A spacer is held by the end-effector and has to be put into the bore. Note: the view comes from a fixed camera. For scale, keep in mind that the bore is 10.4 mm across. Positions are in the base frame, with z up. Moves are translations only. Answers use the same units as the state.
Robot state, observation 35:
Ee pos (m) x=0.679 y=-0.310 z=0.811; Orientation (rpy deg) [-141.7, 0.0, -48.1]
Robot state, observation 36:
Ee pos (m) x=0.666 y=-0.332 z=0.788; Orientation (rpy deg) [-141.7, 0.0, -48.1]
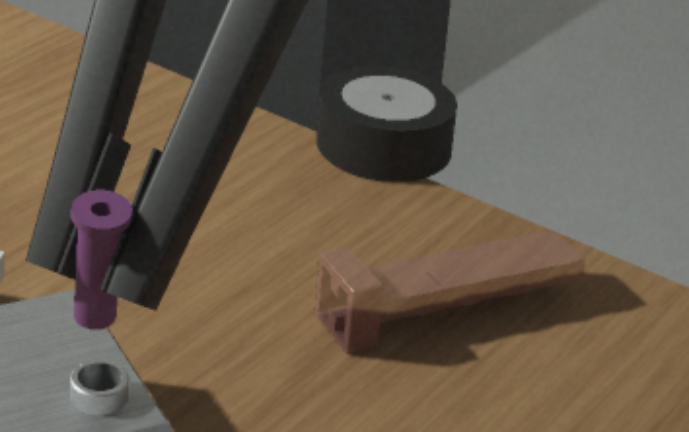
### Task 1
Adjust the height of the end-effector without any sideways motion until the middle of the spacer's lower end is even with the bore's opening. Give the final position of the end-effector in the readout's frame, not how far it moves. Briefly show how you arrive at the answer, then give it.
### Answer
Now at x=0.666 y=-0.332 z=0.788
Move by x=0.000 y=0.000 z=-0.019
x: 0.666 + 0.000 = 0.666
y: -0.332 + 0.000 = -0.332
z: 0.788 - 0.019 = 0.769
Answer: x=0.666 y=-0.332 z=0.769

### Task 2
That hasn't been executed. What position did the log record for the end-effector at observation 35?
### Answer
x=0.679 y=-0.310 z=0.811
